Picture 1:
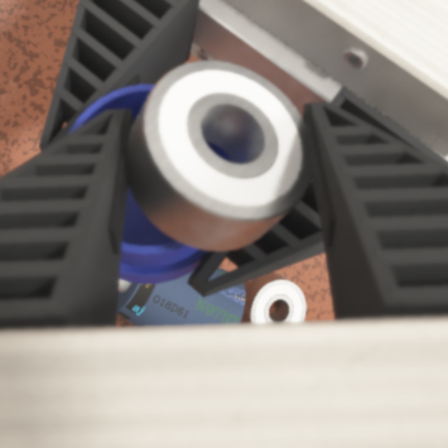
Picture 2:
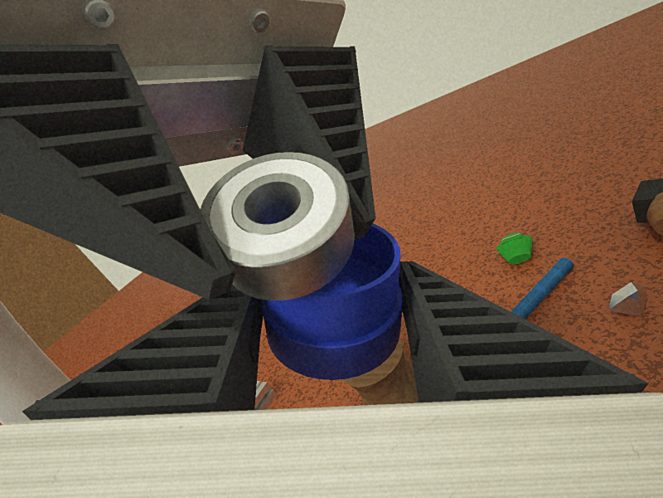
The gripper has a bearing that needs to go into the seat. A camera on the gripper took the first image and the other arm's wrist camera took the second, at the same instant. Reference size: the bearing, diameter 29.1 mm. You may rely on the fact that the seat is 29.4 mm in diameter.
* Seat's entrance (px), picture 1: (149, 163)
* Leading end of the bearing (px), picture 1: (206, 168)
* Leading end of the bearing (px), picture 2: (286, 240)
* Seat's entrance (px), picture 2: (330, 250)
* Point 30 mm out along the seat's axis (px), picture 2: (325, 117)
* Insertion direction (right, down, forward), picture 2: [0.03, 0.83, 0.56]
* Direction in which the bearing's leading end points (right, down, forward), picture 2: [0.13, 0.59, 0.79]
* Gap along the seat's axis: 5.7 mm
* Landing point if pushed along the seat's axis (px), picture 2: (288, 262)
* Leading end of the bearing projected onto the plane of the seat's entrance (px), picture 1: (203, 178)
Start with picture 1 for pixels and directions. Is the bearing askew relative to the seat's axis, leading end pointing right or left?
Left
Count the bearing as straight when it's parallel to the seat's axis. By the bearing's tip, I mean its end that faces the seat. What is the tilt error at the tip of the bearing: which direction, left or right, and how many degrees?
Left, 16°
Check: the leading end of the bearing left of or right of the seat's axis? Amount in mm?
Right, 10.0 mm
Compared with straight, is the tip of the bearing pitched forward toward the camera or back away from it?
The tip is pitched forward toward the camera.
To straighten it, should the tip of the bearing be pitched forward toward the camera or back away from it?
The tip should be pitched back away from the camera.
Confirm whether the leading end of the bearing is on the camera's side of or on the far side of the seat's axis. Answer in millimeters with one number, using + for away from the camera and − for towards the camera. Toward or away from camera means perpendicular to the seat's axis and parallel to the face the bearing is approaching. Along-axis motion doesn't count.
-1.9
